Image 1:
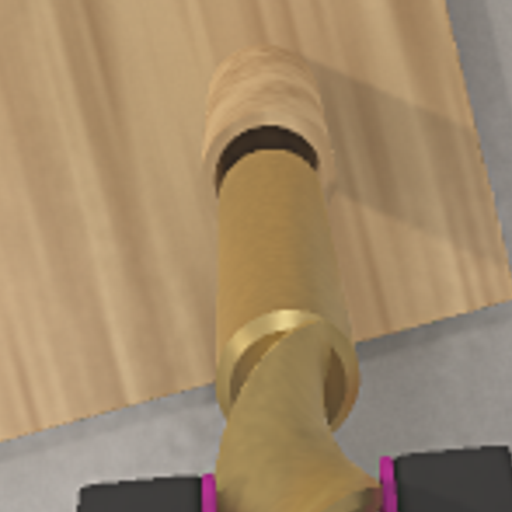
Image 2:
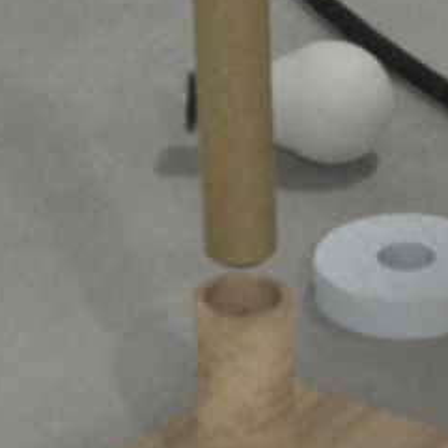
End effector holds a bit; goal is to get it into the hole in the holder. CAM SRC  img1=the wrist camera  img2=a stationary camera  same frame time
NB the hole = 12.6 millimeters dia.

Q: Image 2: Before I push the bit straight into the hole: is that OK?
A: Yes. It's lined up and straight, so guide it straight in.
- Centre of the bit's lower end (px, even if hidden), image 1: [270, 197]
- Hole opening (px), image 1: [268, 178]
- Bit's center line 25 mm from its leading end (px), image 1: [277, 272]
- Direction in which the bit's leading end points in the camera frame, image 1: [-0.11, -0.08, 0.99]
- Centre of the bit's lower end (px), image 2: [240, 253]
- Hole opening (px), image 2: [242, 296]
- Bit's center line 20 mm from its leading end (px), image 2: [236, 140]
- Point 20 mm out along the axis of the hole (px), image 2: [238, 184]
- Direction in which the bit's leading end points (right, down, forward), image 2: [-0.03, 0.86, 0.51]
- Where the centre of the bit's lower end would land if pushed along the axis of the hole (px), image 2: [242, 296]
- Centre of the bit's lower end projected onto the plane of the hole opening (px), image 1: [269, 178]
